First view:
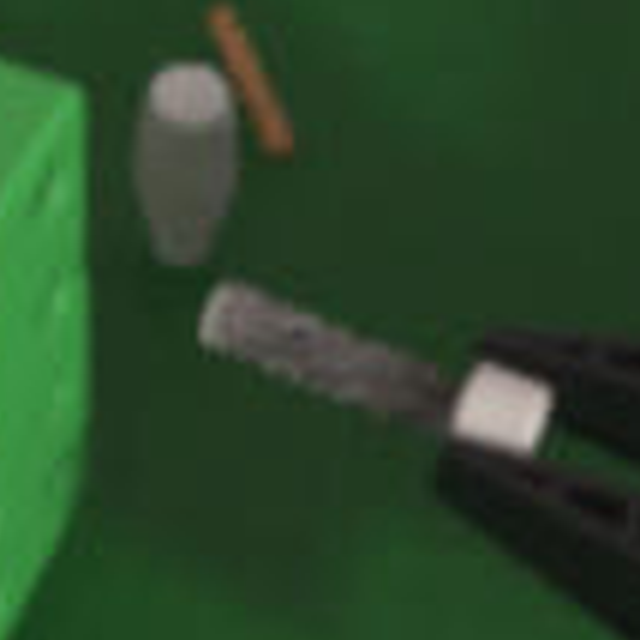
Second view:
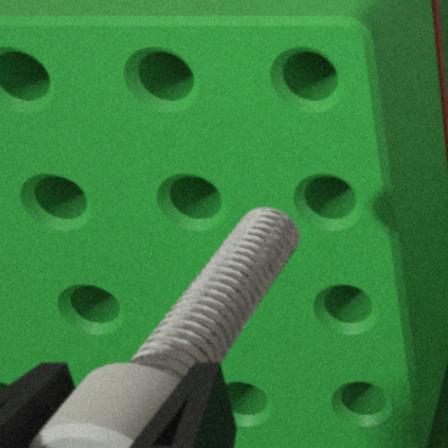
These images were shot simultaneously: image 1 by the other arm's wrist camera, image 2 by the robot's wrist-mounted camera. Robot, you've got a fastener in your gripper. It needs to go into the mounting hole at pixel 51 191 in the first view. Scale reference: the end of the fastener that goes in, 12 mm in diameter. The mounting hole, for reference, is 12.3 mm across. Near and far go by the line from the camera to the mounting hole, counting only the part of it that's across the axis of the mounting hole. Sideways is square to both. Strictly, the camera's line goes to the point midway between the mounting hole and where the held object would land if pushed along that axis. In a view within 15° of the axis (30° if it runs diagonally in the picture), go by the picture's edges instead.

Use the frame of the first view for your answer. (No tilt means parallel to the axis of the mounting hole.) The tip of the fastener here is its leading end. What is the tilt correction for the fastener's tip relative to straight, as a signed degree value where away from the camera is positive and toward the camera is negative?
-2°
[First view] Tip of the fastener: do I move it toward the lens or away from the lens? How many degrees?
Toward the lens, 2°
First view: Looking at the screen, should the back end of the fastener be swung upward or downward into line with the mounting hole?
upward
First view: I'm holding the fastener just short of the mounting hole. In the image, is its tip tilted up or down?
Up
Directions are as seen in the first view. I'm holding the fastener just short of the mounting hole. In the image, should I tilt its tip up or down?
Down
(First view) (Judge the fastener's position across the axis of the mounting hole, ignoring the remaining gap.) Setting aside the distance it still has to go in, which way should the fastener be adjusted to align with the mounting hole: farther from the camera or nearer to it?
Nearer
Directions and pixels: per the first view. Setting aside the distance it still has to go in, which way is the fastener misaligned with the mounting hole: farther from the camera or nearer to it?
Farther
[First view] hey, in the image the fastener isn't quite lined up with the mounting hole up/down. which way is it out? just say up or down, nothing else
down
